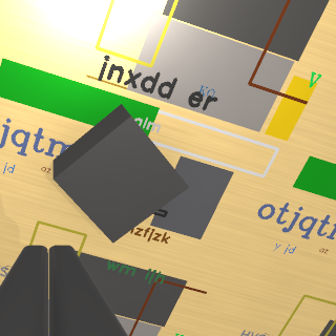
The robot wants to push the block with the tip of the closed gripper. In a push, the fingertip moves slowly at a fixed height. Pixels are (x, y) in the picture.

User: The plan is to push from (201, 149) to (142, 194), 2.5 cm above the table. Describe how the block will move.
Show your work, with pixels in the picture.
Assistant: In the picture, it goes mostly left.
The center of mass is at (117, 173).
The push's line passes below the center of mass.
Pushing left, below the center of mass, turns it clockwise.
Answer: It slides, and turns clockwise by about 35° (seen from above).
